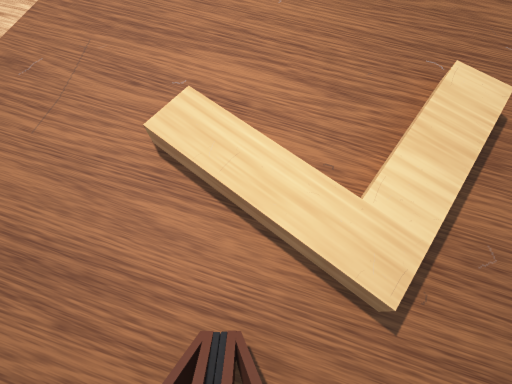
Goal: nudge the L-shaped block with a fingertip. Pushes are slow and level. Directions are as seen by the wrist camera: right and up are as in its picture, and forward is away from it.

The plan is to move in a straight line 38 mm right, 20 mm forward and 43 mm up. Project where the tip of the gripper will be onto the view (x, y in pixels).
(320, 208)

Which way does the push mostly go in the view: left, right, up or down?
up

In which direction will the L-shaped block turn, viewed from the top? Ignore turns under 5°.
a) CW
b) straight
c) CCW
b
